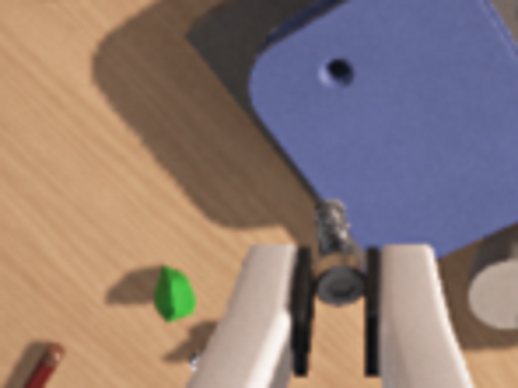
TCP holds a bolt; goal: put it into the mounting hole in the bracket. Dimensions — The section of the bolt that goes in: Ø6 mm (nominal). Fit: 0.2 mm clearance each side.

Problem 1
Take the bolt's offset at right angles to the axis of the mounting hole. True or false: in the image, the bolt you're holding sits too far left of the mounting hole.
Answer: False

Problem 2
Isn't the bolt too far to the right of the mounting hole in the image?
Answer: Yes

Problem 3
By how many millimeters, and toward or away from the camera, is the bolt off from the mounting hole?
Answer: 3 mm toward the camera.

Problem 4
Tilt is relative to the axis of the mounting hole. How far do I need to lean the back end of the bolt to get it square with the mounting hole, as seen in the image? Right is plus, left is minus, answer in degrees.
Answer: -10.2°
